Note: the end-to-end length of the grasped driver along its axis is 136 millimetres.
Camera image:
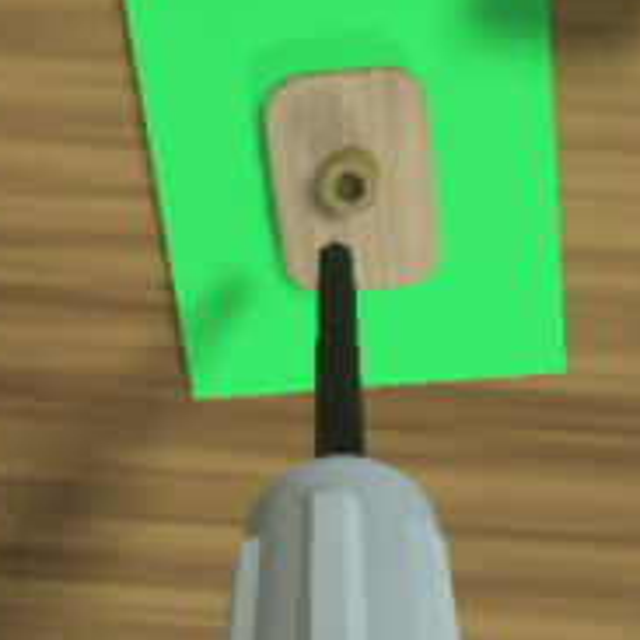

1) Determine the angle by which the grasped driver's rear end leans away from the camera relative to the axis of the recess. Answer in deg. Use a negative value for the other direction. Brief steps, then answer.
If it were straight, the grasped driver would be seen about 21° from end-on
It's seen about 20° from end-on
Its rear end leans 21 - 20 = 1° closer to the camera, so its leading end points farther from the camera
So: -1
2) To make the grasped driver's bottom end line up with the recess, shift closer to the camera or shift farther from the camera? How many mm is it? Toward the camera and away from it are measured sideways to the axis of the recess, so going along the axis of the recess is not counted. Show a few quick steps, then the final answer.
Leading end at (335, 257), recess at (349, 187)
Gap along the axis ≈ 29.5 mm
Pushed straight in, it lands at (348, 181)
Its miss has a component of 6.0 px closer to the camera
Scale that way ≈ 6.81 px/mm
Offset = 6.0 / 6.81 = 0.9 mm
So: 0.9 mm farther
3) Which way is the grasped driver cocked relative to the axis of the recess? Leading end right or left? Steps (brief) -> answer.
Leading end at (335, 257)
50 mm back along its center line: (339, 448)
If it were straight, that would be at (301, 455)
The difference has a component of 36.9 px right
At about 10.96 px/mm, that's 36.9 / 10.96 = 3.4 mm
Its rear end leans asin(3.4 / 50) = 4° that way, so its leading end points left
So: Left
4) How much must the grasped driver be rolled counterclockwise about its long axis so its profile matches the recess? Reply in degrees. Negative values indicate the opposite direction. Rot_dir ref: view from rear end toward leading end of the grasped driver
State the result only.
+7
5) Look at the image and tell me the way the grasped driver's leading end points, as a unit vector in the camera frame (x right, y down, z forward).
[0.00, -0.43, 0.90]
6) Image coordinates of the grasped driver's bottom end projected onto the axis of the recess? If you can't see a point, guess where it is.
(335, 264)
